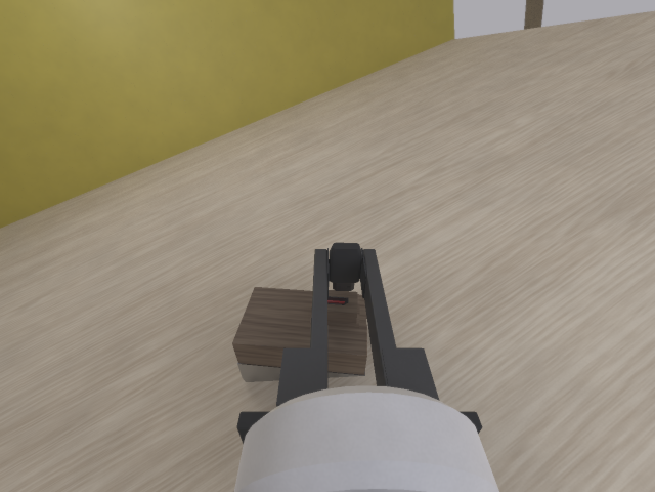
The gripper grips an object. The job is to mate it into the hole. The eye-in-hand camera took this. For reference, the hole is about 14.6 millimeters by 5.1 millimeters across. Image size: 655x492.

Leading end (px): (343, 288)
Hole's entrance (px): (336, 300)
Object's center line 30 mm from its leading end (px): (345, 253)
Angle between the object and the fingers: 88 degrees
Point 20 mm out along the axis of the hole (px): (336, 278)
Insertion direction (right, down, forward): [0.00, 0.79, 0.61]
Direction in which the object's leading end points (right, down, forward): [-0.01, 0.79, 0.61]
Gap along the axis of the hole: 5.3 mm
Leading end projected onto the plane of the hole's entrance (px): (343, 294)
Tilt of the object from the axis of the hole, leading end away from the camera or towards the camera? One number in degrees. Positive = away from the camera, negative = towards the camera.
0
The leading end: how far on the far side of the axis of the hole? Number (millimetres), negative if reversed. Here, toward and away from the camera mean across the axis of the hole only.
6.0
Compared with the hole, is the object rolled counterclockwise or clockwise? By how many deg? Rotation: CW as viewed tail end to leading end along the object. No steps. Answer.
Counterclockwise, 6 degrees
